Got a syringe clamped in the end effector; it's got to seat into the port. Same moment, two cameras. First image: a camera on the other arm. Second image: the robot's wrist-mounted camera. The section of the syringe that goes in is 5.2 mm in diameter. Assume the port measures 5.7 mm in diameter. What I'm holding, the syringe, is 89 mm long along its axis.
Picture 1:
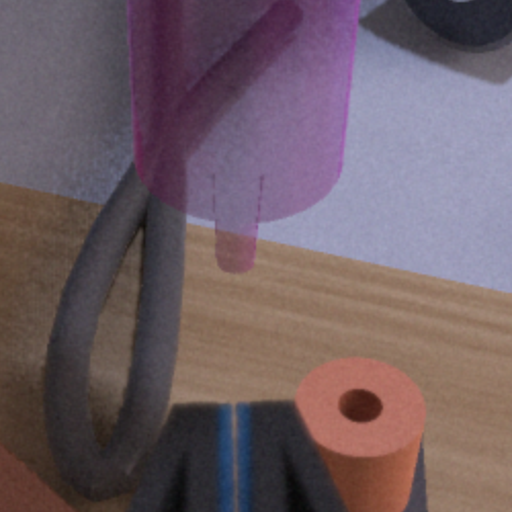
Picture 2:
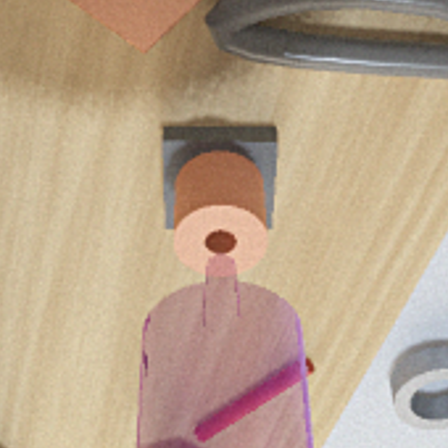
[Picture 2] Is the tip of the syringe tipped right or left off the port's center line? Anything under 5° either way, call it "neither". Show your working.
Tip at (220, 264)
20 mm back along its center line: (222, 367)
If it were straight, that would be at (222, 367)
The difference has a component of 0.0 px left
At about 7.69 px/mm, that's 0.0 / 7.69 = 0.0 mm
Its rear end leans asin(0.0 / 20) = 0° that way
=> neither
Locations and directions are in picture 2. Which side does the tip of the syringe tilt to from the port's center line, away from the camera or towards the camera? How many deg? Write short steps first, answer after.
If it were straight, the syringe would be seen about 42° from end-on
It's seen about 42° from end-on
Its rear end leans 42 - 42 = 0°
=> 0°
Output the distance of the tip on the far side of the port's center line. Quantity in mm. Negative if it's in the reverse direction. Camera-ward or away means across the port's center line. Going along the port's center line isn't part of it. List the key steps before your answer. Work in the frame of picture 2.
Picture 2: tip at (220, 264), port at (220, 242)
Picture 1: tip at (235, 260), port at (360, 405)
Let g be the gap along the axis, d the offset away from picture 2's camera, and s the offset to the right in picture 2
s ≈ -0.1 mm
In picture 2 it looks 3.3 mm out along the axis: 0.65 g + 0.76 d = 3.3
In picture 1 it looks -16.0 mm across the axis (right is positive): 0.99 d - 0.16 s = -16.0
Solving: g = 24.0 mm, d = -16.2 mm
=> -16.2
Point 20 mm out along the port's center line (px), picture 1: (376, 291)
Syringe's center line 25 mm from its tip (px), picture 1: (241, 71)
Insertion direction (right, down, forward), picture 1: [-0.03, 0.66, 0.75]
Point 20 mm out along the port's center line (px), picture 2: (222, 322)
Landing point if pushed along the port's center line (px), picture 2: (218, 167)
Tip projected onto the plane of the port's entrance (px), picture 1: (231, 403)
